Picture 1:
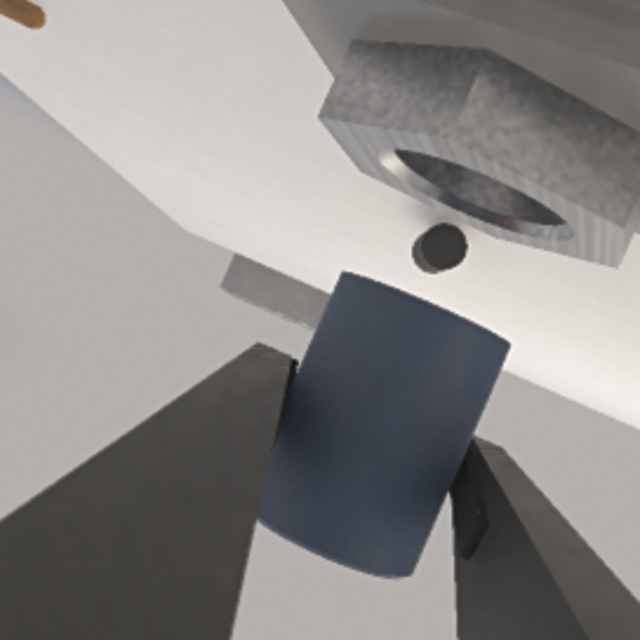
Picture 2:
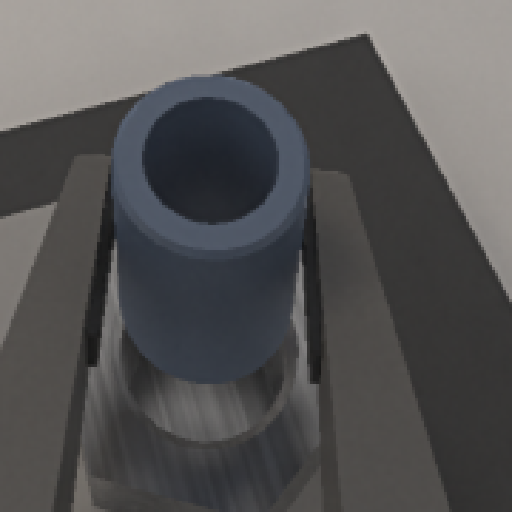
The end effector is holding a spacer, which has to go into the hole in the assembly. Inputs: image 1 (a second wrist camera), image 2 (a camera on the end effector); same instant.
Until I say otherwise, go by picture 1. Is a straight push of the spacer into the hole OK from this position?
Yes. It's lined up and straight, so guide it straight in.
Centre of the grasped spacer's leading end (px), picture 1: (426, 308)
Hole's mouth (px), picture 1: (475, 196)
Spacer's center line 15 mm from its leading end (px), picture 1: (369, 438)
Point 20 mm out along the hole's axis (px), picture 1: (400, 368)
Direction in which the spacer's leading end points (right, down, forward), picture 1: [0.40, -0.92, 0.04]
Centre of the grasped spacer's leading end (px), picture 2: (205, 289)
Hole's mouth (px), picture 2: (203, 343)
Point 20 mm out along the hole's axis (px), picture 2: (206, 258)
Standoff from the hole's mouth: 13.1 mm
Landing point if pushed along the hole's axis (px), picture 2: (203, 343)
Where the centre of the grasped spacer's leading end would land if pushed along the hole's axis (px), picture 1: (474, 196)
